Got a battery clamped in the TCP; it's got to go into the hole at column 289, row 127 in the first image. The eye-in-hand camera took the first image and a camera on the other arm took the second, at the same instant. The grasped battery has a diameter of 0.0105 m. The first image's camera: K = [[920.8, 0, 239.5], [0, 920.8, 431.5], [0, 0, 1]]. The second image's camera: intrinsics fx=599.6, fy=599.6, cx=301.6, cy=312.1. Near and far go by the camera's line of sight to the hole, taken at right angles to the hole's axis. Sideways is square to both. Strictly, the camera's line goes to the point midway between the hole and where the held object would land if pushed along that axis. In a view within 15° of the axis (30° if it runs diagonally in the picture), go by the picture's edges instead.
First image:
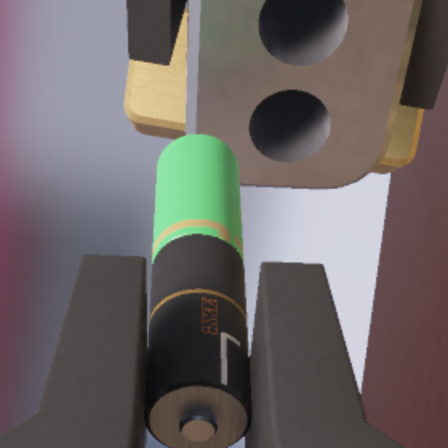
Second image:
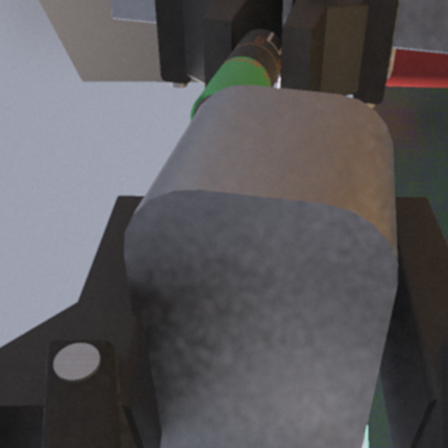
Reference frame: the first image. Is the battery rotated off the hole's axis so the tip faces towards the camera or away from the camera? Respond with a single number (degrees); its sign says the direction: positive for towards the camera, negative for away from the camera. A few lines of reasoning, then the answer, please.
Tip at [198, 169]
30 mm back along its center line: [198, 324]
If it were straight, that would be at [197, 334]
The difference has a component of 9.4 px towards the camera
At about 6.74 px/mm, that's 9.4 / 6.74 = 1.4 mm
Its rear end leans asin(1.4 / 30) = 3° that way, so its tip points away from the camera
Final answer: -3
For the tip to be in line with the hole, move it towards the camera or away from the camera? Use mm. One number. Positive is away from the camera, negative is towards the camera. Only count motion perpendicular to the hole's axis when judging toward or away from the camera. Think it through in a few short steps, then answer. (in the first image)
Tip at [198, 169], hole at [289, 127]
Gap along the axis ≈ 11.4 mm
Pushed straight in, it lands at [198, 120]
Its miss has a component of 12.3 px towards the camera
Scale that way ≈ 6.51 px/mm
Offset = 12.3 / 6.51 = 1.9 mm
Final answer: 1.9
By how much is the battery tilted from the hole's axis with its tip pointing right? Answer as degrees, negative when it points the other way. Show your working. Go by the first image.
Tip at [198, 169]
30 mm back along its center line: [198, 324]
If it were straight, that would be at [197, 334]
The difference has a component of 1.9 px right
At about 9.31 px/mm, that's 1.9 / 9.31 = 0.2 mm
Its rear end leans asin(0.2 / 30) = 0° that way
Final answer: 0
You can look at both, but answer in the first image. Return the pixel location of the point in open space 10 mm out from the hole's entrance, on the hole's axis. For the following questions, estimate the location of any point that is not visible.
[294, 170]
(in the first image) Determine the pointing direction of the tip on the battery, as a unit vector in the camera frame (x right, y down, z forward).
[-0.03, -0.74, 0.67]
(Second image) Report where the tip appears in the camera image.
[221, 123]
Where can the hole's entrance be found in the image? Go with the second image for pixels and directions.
[289, 160]
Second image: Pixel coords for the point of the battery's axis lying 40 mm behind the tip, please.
[259, 59]
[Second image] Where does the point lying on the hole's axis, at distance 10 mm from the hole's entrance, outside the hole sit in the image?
[297, 133]
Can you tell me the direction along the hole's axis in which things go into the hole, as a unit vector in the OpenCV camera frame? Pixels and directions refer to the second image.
[-0.10, 0.64, -0.77]
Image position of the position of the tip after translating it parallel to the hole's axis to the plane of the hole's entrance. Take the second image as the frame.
[205, 153]
